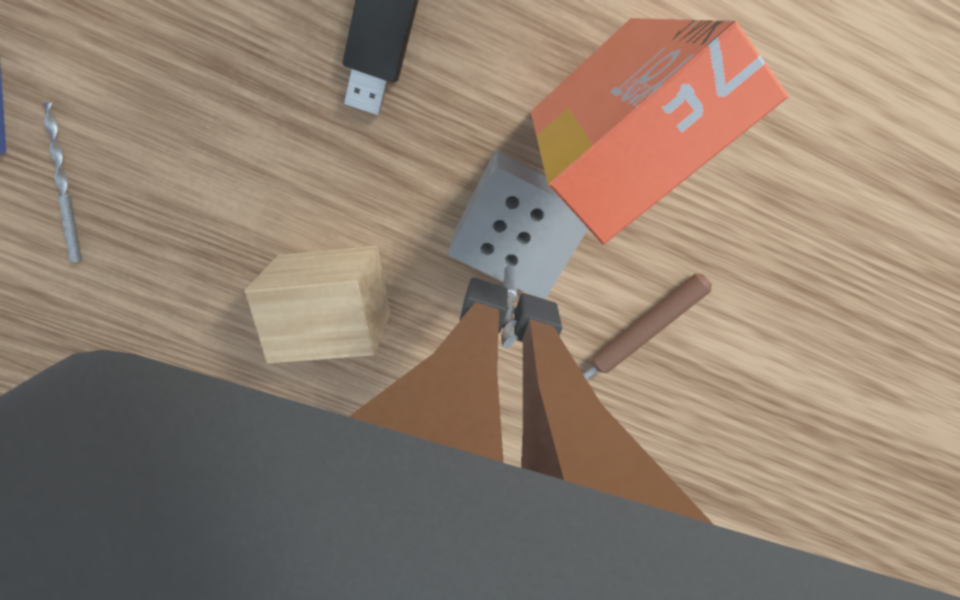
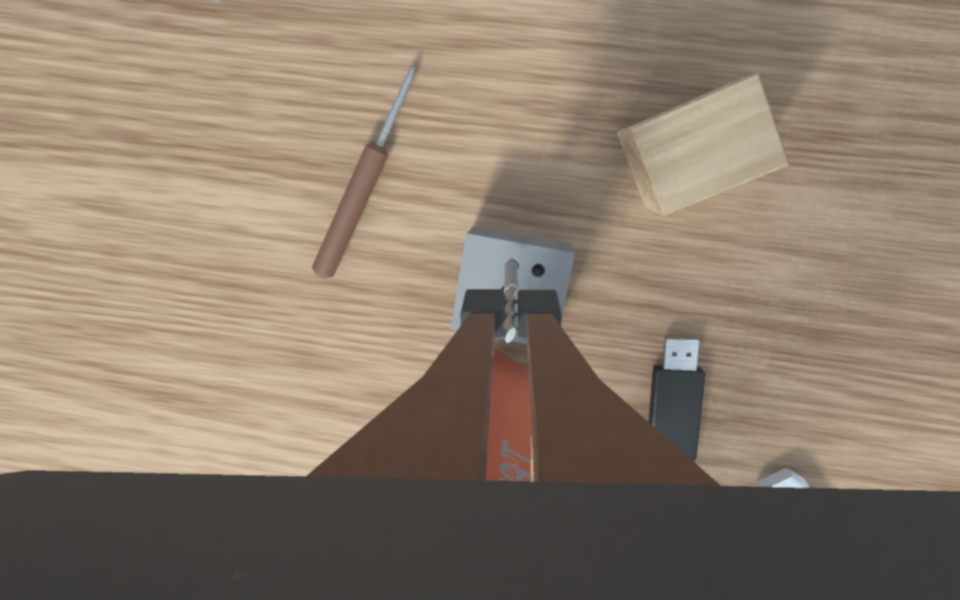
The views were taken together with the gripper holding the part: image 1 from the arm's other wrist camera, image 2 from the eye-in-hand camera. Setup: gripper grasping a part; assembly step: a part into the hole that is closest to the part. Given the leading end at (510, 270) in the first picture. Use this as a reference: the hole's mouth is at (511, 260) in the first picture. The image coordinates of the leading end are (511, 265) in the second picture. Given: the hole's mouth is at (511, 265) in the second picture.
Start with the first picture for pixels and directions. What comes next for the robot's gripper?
Swing the part's rear end 6 deg away from the camera, pivoting on its leading end. Shift the part 1 mm towards the camera. Then push it straight in.
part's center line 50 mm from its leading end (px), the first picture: (509, 325)
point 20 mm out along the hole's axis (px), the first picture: (511, 284)
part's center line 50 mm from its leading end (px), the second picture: (510, 319)
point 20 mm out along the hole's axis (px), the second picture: (509, 276)
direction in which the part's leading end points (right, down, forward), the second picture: [0.05, -0.31, 0.95]
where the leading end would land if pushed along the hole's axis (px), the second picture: (511, 262)
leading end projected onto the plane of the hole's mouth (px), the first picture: (510, 263)
